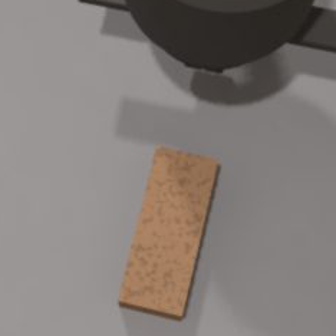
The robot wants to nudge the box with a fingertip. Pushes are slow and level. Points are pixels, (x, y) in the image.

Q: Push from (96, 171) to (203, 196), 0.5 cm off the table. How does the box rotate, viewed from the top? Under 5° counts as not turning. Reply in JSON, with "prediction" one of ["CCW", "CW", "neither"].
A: {"prediction": "CW"}
